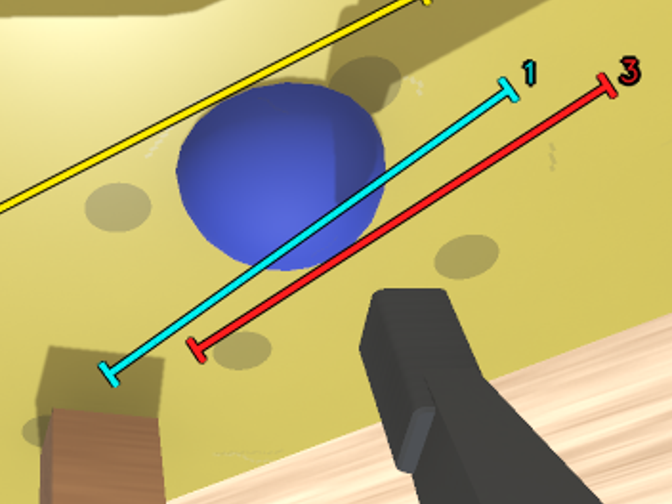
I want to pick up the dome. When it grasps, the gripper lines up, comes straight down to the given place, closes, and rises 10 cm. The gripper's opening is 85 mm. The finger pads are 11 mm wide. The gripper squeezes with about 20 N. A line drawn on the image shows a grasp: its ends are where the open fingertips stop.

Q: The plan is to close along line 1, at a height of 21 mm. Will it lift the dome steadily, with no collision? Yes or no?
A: No
